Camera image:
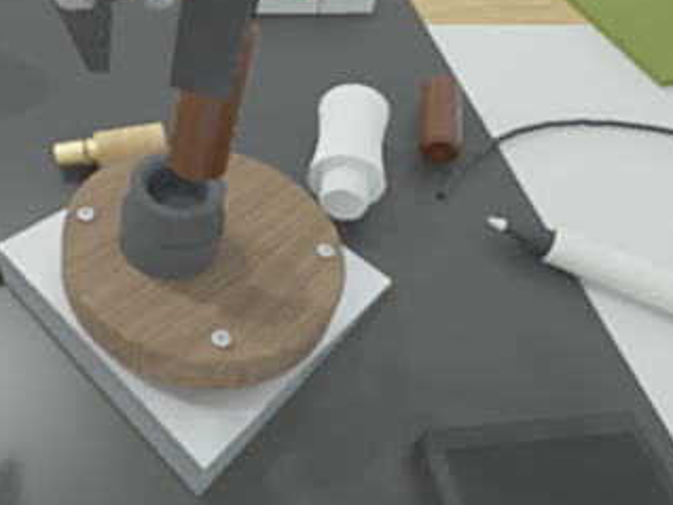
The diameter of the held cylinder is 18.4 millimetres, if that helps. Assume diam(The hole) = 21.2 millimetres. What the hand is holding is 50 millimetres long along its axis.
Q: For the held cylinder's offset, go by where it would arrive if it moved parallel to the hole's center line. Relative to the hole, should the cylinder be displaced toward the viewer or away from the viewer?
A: Away from the viewer
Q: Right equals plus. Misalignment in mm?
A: 5 mm
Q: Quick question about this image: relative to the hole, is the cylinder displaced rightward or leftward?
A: It's displaced rightward.
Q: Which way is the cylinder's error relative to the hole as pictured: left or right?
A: Right
